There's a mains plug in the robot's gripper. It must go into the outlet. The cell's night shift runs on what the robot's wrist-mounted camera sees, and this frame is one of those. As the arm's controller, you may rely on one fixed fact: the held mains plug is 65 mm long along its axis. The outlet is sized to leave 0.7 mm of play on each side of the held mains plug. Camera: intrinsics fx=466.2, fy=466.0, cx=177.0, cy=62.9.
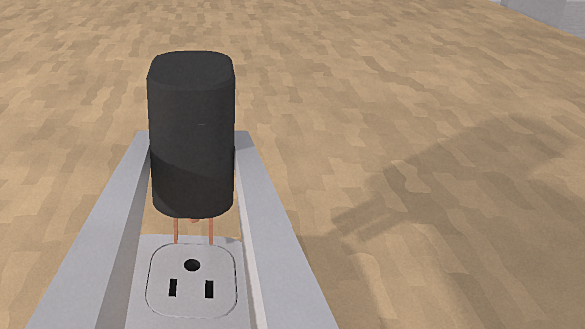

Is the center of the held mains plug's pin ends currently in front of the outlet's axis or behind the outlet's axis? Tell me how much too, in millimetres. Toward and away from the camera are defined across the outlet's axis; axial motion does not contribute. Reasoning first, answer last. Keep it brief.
Leading end at [193, 229], outlet at [191, 277]
Gap along the axis ≈ 9.8 mm
Pushed straight in, it lands at [193, 250]
Its miss has a component of 26.8 px away from the viewer
Scale that way ≈ 2.04 px/mm
Offset = 26.8 / 2.04 = 13.1 mm
=> 13.1 mm behind
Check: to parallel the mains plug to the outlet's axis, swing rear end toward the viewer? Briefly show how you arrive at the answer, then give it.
If it were straight, the mains plug would be seen about 50° from end-on
It's seen about 52° from end-on
Its rear end leans 52 - 50 = 2° away from the viewer, so its leading end points toward the viewer
=> Yes
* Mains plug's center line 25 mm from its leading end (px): [192, 171]
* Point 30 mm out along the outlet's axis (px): [191, 208]
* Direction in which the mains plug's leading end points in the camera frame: [0.03, 0.95, 0.32]
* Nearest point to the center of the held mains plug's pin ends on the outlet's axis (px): [191, 255]
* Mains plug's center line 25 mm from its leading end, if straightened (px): [193, 173]
